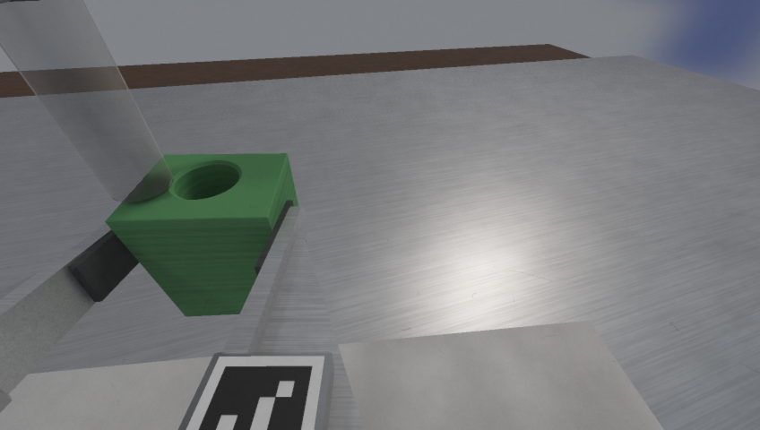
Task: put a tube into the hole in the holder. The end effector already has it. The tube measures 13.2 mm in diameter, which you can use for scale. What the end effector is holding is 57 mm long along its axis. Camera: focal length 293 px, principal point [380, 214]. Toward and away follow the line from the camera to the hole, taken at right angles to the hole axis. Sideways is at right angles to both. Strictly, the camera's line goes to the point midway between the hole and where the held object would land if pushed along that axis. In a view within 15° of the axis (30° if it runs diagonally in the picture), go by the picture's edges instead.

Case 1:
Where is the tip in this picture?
[144, 187]
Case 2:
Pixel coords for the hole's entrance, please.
[206, 178]
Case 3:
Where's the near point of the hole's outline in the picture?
[216, 193]
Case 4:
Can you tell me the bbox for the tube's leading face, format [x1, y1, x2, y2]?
[114, 173, 172, 203]
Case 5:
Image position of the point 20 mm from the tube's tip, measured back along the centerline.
[95, 107]
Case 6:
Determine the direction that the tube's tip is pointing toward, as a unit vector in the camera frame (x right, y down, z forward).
[-0.06, 0.73, 0.68]
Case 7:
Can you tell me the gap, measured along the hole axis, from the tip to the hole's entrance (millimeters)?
0.4 mm
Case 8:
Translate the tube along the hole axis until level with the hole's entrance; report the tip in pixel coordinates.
[145, 188]
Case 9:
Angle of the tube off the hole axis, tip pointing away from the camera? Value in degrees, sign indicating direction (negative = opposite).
1.4
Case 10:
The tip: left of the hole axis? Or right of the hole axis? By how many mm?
left, 13.0 mm
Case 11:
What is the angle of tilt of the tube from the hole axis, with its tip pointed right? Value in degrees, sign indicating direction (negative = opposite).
-1.4
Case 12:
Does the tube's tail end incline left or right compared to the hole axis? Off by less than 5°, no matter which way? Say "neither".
neither
